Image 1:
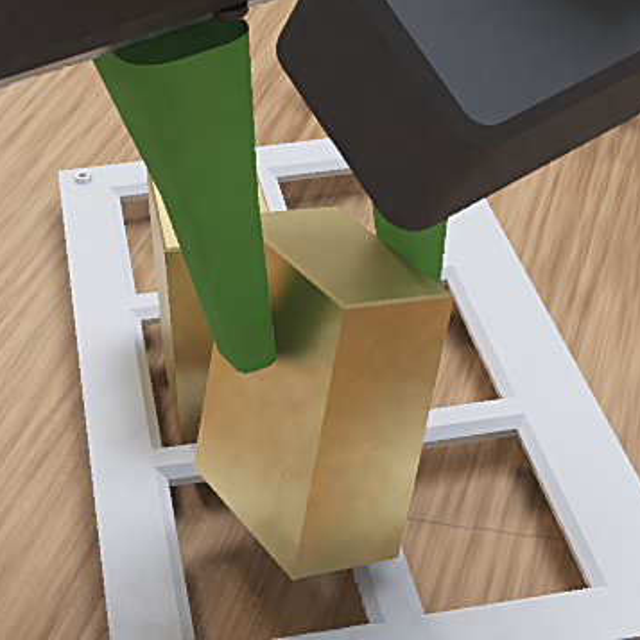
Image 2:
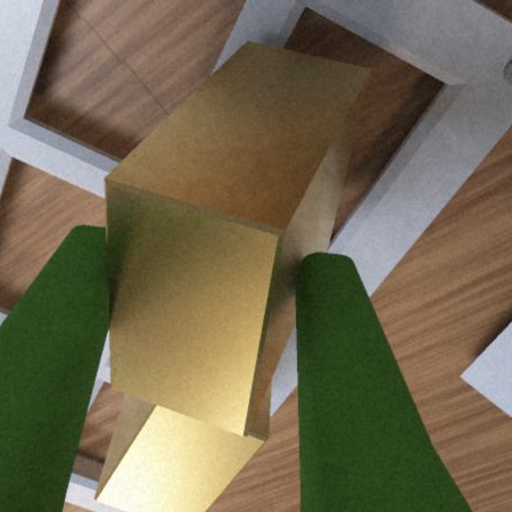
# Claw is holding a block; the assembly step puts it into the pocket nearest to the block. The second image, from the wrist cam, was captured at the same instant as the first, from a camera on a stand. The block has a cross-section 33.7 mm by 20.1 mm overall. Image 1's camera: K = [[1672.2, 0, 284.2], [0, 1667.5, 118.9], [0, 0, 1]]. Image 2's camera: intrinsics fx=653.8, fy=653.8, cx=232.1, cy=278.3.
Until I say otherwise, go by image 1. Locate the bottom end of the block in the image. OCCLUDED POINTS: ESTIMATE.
[292, 513]
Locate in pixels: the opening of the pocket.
[262, 540]
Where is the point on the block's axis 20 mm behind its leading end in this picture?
[312, 407]
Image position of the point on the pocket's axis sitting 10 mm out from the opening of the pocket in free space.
[259, 494]
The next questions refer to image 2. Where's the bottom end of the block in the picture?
[292, 149]
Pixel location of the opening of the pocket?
[315, 151]
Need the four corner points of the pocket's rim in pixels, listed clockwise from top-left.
[305, 9], [449, 88], [322, 262], [199, 205]
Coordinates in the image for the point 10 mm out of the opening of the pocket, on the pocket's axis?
[315, 177]
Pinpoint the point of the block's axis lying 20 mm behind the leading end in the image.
[255, 207]
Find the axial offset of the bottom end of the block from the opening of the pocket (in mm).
6
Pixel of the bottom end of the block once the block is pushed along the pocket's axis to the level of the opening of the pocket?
[292, 135]
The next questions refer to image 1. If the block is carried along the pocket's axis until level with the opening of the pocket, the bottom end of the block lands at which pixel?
[293, 539]
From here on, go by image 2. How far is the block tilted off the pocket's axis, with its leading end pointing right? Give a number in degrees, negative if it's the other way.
15
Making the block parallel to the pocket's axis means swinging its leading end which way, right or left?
Left
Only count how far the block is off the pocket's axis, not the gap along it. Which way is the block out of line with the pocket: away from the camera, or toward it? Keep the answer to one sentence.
It is out of line toward the camera.
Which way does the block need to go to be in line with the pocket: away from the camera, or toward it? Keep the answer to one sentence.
It needs to go away from the camera.
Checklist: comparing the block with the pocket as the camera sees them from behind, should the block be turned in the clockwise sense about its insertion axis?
Yes
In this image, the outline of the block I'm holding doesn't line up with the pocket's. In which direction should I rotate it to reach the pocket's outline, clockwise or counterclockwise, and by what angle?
Clockwise, 20°.
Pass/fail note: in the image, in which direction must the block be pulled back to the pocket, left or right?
Right
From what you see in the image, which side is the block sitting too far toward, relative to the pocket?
The left
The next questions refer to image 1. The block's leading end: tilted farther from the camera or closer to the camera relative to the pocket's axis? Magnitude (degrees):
9° closer
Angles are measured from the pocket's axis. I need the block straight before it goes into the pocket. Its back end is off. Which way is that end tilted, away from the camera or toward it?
Away from the camera.
